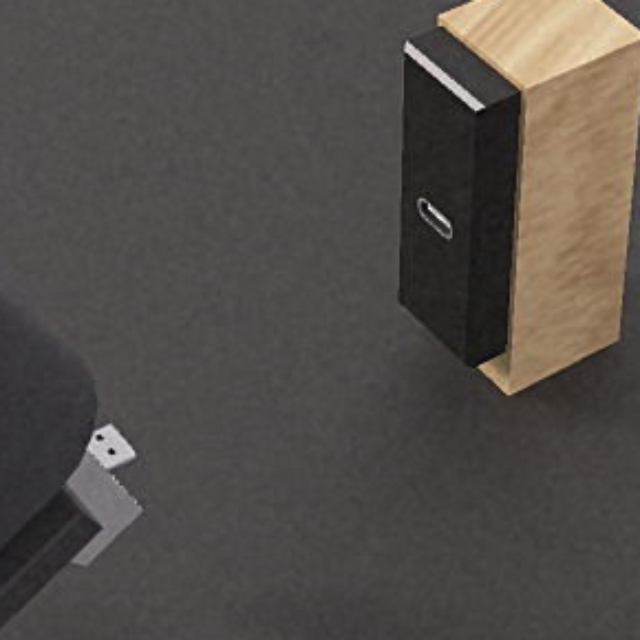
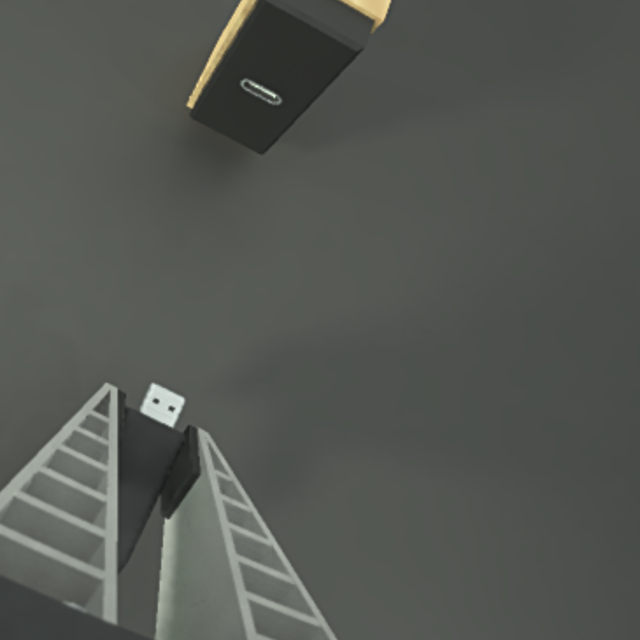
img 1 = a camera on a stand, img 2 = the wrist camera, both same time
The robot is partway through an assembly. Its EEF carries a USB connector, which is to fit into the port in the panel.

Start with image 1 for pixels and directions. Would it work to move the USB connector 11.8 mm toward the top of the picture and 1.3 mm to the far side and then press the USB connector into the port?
Not yet. Roll the USB connector 3° counterclockwise, as seen from its rear end. Then make that move, and push it straight in.
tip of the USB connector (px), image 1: (123, 441)
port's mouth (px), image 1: (435, 218)
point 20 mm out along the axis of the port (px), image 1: (341, 261)
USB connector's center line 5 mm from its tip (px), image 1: (96, 454)
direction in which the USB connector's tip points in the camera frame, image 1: [0.78, -0.35, 0.52]
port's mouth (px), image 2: (261, 92)
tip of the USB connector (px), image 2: (168, 390)
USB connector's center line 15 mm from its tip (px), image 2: (138, 455)
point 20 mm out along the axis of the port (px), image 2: (229, 162)
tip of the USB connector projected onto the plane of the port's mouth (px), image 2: (286, 123)
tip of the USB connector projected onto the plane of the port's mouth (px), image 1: (466, 277)

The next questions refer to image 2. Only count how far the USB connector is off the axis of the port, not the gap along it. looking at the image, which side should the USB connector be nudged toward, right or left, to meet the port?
left

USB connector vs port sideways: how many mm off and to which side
8.4 mm, right
